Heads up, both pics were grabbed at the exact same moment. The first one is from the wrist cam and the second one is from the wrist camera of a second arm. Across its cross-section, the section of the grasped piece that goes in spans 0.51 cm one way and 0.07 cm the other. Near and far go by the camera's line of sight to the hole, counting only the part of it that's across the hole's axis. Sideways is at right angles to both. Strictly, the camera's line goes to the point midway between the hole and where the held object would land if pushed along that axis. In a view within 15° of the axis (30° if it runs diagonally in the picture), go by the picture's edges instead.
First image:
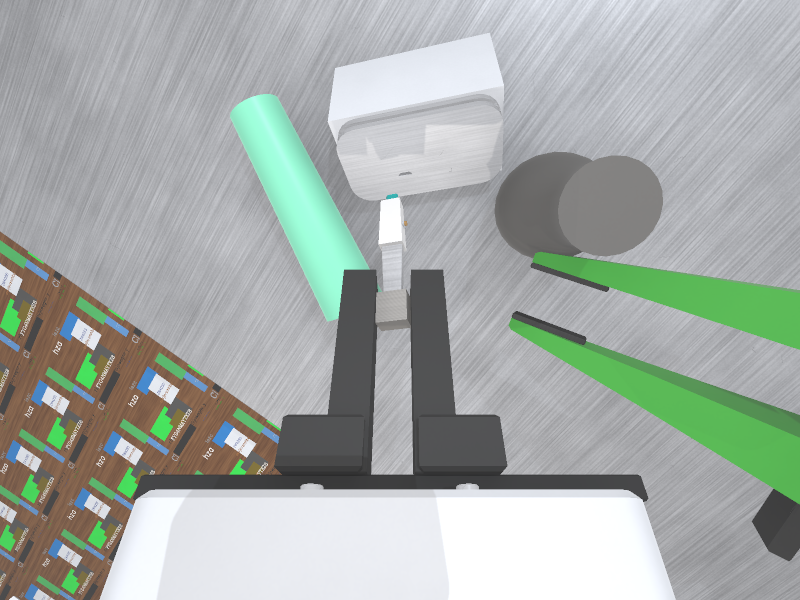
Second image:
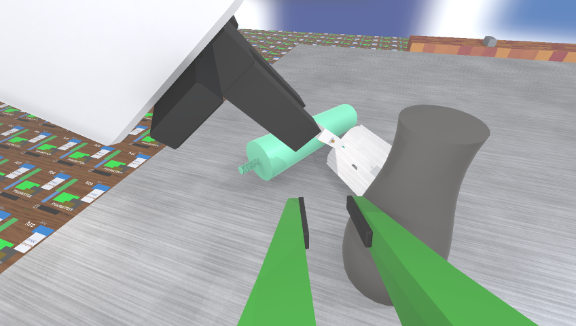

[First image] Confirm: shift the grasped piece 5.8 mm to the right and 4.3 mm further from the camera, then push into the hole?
No. Swing the grasped piece's tail end 6° nearer to the camera, pivoting on its leading end. Then make that move, and slide it straight in.
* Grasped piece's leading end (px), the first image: (391, 194)
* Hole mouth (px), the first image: (405, 174)
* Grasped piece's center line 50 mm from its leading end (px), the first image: (393, 303)
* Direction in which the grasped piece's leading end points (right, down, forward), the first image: [-0.02, -0.89, 0.45]
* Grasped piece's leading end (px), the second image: (342, 146)
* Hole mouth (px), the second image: (354, 166)
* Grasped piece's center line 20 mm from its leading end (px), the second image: (323, 134)
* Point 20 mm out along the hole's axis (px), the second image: (339, 155)
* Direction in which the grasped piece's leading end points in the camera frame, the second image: [0.71, 0.30, 0.64]
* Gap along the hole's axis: 18.2 mm
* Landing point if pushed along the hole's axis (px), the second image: (355, 157)
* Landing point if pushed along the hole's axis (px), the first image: (392, 166)
